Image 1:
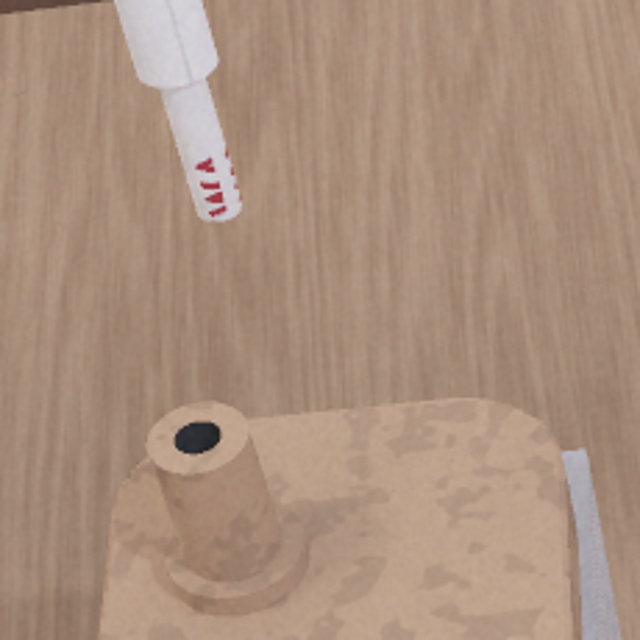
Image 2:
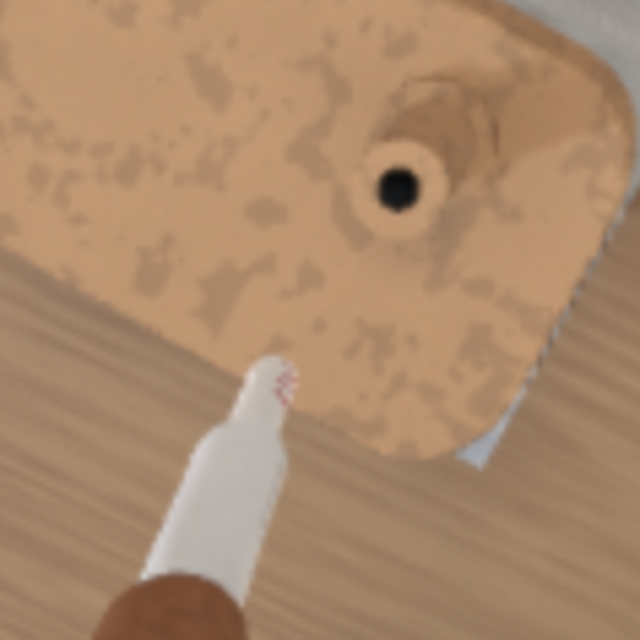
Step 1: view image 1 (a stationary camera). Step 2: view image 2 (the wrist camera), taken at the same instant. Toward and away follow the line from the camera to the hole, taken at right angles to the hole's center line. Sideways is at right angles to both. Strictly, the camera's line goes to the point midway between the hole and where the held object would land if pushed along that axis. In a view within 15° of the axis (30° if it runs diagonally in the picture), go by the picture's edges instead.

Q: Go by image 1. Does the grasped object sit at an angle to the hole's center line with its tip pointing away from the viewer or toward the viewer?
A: toward
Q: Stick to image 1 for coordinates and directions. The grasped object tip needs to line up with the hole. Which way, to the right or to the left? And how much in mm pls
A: left, 8 mm
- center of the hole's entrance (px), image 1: [197, 437]
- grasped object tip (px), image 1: [220, 209]
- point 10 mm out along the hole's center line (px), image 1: [171, 359]
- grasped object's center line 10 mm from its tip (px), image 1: [190, 109]
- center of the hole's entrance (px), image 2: [398, 189]
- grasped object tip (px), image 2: [271, 379]
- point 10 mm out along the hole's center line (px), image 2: [374, 222]
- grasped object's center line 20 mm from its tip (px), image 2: [223, 506]
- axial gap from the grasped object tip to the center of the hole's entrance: 27 mm
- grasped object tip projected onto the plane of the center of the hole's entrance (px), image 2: [354, 264]
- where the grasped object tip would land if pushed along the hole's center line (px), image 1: [286, 429]
